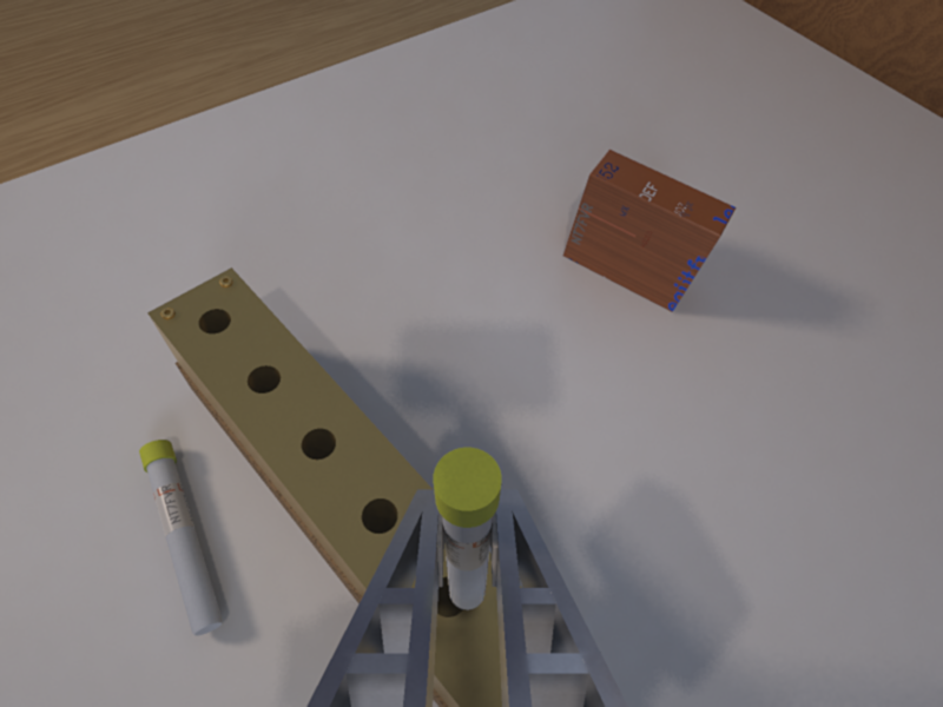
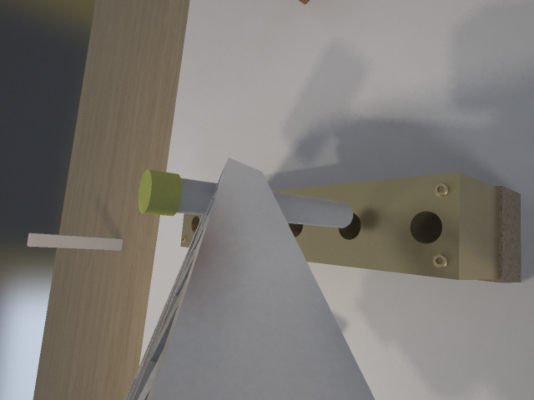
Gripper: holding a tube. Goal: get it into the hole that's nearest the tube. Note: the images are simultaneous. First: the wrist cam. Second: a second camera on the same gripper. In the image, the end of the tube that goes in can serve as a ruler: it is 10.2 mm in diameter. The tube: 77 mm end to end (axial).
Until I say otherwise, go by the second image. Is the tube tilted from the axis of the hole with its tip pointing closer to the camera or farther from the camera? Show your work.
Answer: If it were straight, the tube would be seen about 38° from end-on
It's seen about 44° from end-on
Its rear end leans 44 - 38 = 6° farther from the camera, so its tip points closer to the camera
=> Closer

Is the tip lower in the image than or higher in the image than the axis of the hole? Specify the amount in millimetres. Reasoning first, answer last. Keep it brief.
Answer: Tip at (344, 215), hole at (349, 226)
Gap along the axis ≈ 8.0 mm
Pushed straight in, it lands at (356, 217)
Its miss has a component of 9.9 px up in the image
Scale that way ≈ 2.44 px/mm
Offset = 9.9 / 2.44 = 4.1 mm
=> Higher, 4.1 mm

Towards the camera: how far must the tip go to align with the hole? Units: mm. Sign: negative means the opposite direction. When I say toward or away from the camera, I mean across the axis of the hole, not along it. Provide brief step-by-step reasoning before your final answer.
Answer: Tip at (344, 215), hole at (349, 226)
Gap along the axis ≈ 8.0 mm
Pushed straight in, it lands at (356, 217)
Its miss has a component of 5.7 px closer to the camera
Scale that way ≈ 2.01 px/mm
Offset = 5.7 / 2.01 = 2.8 mm
=> -2.8

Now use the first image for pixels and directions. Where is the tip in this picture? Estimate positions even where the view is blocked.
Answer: (467, 591)

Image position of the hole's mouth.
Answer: (448, 596)

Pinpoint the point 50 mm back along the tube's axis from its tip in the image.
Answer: (467, 530)

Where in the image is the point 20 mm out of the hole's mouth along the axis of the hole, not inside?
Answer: (452, 582)

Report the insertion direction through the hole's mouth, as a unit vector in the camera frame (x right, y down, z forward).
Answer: [-0.09, 0.52, 0.85]

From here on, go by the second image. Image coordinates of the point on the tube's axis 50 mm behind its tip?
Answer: (232, 201)

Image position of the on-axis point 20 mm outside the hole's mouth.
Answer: (316, 221)

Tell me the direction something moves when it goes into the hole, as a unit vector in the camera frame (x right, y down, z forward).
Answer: [0.76, 0.13, 0.63]

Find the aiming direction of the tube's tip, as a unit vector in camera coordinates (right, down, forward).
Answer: [0.83, 0.11, 0.55]

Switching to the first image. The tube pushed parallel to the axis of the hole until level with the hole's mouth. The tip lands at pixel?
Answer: (465, 596)
